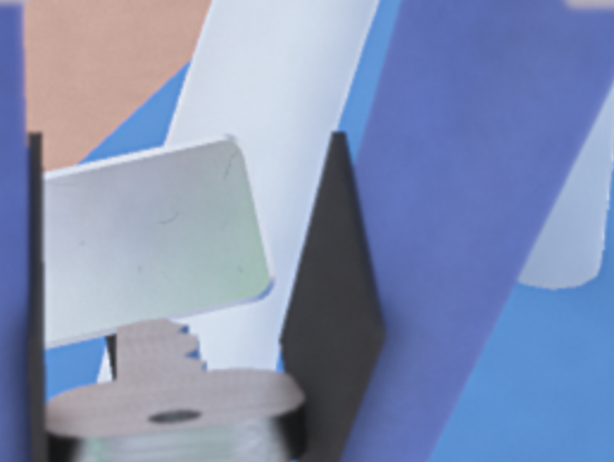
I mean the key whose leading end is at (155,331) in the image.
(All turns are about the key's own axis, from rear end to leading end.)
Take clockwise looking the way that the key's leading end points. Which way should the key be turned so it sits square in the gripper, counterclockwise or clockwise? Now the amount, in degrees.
clockwise, 6 deg
